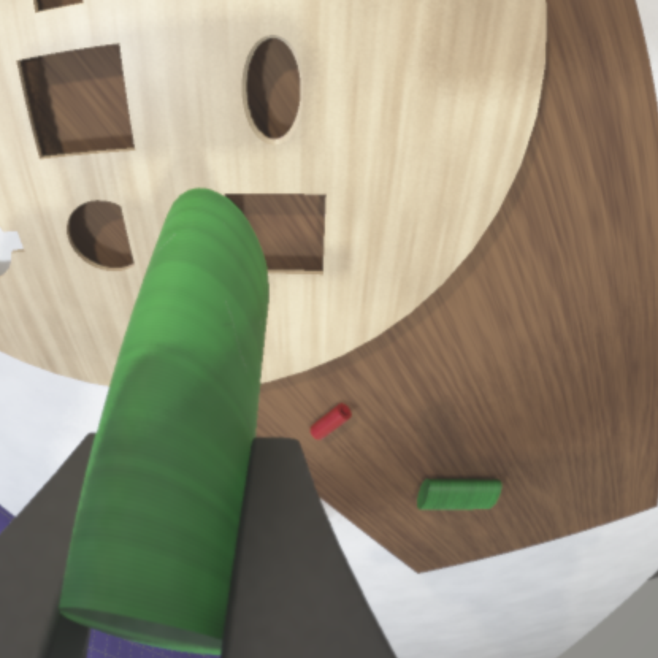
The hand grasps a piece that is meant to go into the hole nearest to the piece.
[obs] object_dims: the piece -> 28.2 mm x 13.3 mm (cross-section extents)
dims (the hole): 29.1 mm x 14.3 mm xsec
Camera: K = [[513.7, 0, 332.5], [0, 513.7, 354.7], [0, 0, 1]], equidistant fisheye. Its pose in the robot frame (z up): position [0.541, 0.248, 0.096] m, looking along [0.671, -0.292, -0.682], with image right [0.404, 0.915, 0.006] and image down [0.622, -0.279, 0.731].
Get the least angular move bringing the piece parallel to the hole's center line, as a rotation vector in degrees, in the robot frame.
[-2, -5, 0]
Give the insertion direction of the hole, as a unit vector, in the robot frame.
[0.00, 0.00, -1.00]
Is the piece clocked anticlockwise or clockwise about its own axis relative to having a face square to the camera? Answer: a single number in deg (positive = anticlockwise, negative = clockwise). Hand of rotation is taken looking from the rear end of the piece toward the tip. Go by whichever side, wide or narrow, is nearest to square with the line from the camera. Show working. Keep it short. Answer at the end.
Across its tip, its midline runs from (168, 280) to (268, 277)
Square to the camera, that would run from (167, 268) to (267, 289)
So it's rolled about 18° anticlockwise
Answer: 18
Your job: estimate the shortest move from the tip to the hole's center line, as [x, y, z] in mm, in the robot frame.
[0.9, -0.6, 0.0]
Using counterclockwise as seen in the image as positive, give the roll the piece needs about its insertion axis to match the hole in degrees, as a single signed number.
-2
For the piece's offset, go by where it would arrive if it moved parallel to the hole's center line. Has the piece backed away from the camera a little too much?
No
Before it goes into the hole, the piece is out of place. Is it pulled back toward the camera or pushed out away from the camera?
Pulled back
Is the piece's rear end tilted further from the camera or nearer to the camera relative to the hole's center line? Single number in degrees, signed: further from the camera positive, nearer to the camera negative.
5
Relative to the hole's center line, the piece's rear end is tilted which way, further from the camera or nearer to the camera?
further
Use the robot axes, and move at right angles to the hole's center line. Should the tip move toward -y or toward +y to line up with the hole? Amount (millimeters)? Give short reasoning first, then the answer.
Move to the right ≈ 0.2 mm, along [0.69, 0.73, 0.00]
Move further from the camera ≈ 1.0 mm, along [0.73, -0.69, 0.00]
y: 0.2 × 0.73 + 1.0 × -0.69 = -0.5 mm
Answer: -y, 0.5 mm
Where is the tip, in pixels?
(217, 278)
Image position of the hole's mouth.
(272, 91)
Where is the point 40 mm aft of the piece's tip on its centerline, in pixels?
(163, 604)
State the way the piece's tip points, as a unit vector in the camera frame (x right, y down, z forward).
[0.00, -0.79, 0.61]
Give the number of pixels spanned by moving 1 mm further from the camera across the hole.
3.6
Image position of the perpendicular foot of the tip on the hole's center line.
(217, 285)
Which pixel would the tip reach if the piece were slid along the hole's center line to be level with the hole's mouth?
(273, 88)
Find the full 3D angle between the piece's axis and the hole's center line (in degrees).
5°
